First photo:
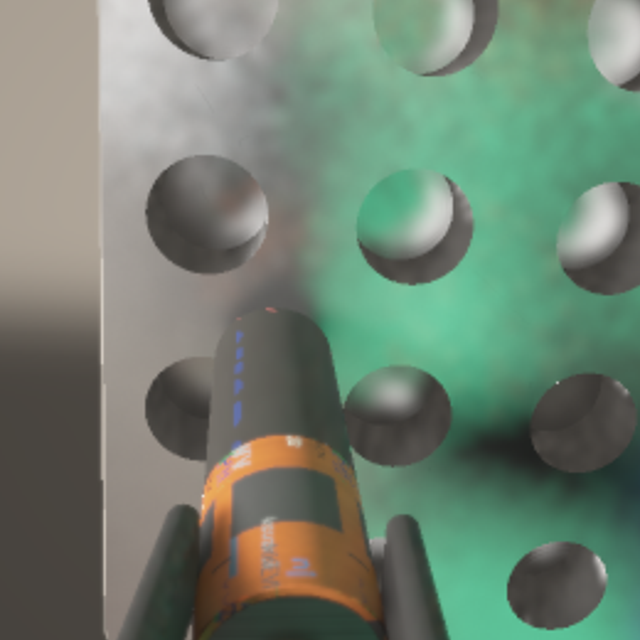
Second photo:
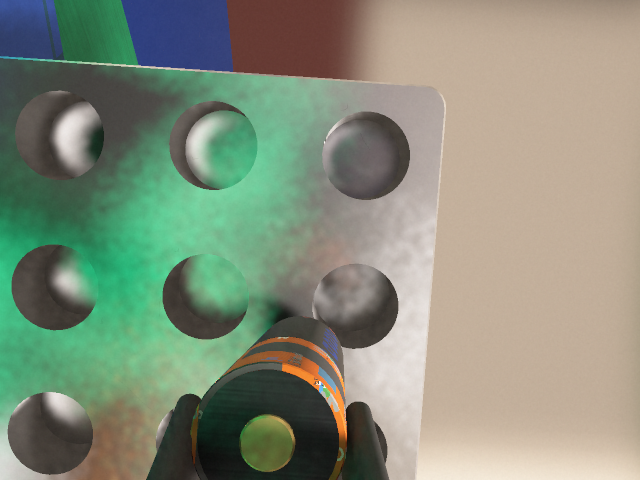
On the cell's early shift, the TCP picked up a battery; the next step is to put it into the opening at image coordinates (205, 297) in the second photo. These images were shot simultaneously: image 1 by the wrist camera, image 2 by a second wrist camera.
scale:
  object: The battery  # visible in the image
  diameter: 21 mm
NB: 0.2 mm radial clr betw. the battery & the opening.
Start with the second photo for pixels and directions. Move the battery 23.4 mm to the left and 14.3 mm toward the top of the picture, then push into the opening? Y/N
No. Swing the battery's rear end 2.2 degrees to the right and 6.6 degrees toward the bottom of the picture, pivoting on its tip. Then make that move, and push it straight in.
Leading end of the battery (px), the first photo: (273, 360)
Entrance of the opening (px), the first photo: (397, 417)
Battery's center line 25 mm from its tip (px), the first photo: (277, 434)
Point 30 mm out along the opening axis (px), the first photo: (420, 495)
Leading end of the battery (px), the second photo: (299, 359)
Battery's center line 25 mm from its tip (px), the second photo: (292, 378)
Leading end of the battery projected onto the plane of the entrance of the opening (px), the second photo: (300, 353)
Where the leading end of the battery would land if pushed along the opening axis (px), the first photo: (273, 349)

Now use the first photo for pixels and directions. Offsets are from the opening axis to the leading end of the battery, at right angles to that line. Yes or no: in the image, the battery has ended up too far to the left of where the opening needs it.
Yes

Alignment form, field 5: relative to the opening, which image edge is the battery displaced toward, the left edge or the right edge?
Left edge
